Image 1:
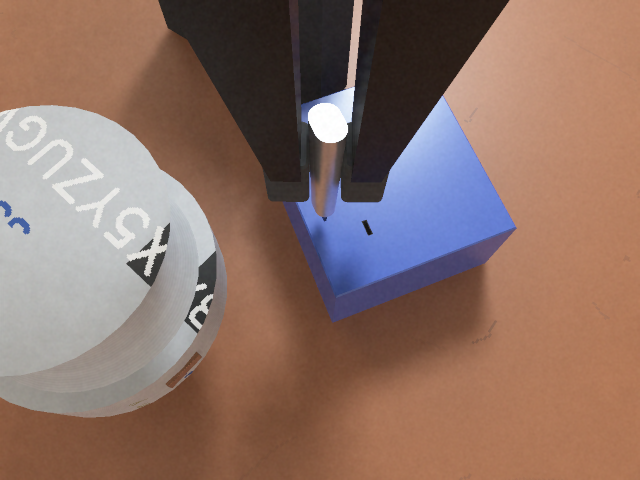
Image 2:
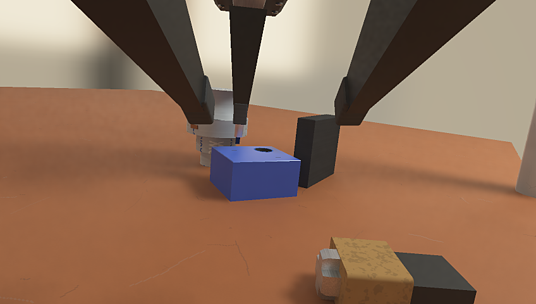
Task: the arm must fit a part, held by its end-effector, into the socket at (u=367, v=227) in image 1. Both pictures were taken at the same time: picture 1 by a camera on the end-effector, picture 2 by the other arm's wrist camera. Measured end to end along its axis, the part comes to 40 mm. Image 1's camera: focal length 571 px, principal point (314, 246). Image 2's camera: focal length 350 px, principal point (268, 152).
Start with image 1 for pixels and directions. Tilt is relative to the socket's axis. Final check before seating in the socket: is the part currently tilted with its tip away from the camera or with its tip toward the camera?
It is tilted with its tip 3° toward the camera.
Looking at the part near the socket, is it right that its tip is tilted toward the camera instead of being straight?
Yes
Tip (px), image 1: (322, 215)
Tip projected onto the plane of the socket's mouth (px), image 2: (236, 147)
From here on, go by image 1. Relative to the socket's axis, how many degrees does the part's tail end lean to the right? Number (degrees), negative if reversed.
0
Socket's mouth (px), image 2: (234, 150)
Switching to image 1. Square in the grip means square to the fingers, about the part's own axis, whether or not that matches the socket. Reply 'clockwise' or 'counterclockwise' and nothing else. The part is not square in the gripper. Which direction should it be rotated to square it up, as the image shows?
clockwise
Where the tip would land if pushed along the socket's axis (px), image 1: (322, 219)
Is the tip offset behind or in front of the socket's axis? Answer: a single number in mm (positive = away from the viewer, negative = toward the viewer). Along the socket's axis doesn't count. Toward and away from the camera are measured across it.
0.5
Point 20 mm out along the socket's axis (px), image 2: (235, 125)
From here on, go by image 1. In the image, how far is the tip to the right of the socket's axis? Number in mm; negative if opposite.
-11.7
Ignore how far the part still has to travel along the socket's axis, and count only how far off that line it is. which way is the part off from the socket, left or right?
left
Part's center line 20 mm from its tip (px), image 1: (324, 175)
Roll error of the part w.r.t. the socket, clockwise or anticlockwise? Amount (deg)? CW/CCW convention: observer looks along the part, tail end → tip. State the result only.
1° anticlockwise
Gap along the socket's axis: 3.0 mm
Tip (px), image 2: (237, 143)
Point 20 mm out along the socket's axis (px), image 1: (375, 194)
